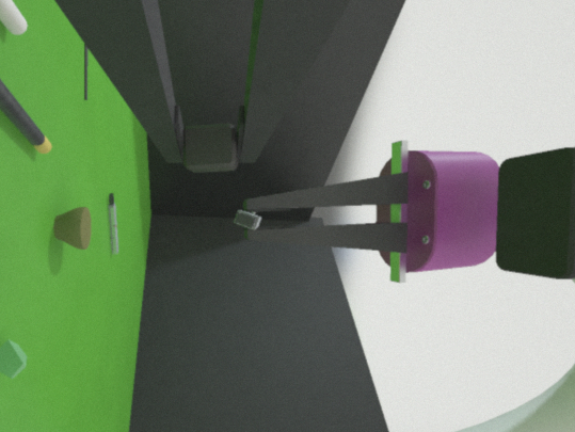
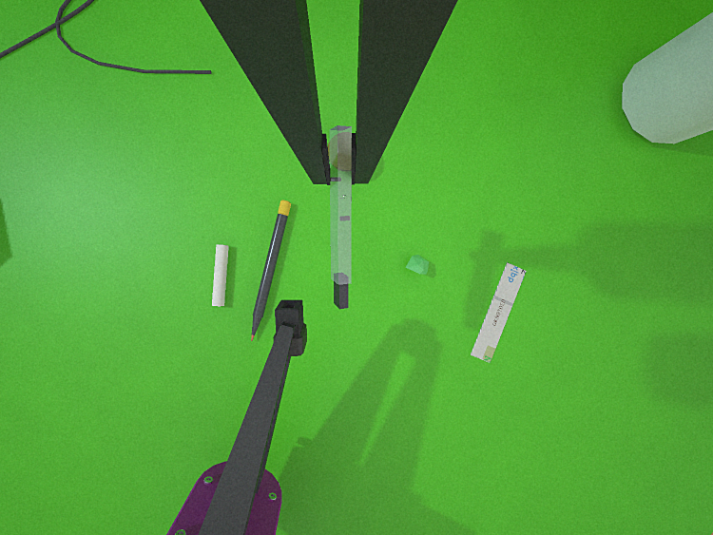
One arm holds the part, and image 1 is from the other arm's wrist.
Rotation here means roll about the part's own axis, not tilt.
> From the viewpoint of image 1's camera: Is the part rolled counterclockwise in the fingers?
No
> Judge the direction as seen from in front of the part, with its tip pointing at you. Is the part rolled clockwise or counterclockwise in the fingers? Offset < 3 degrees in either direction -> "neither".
Clockwise
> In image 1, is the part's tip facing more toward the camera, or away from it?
Toward
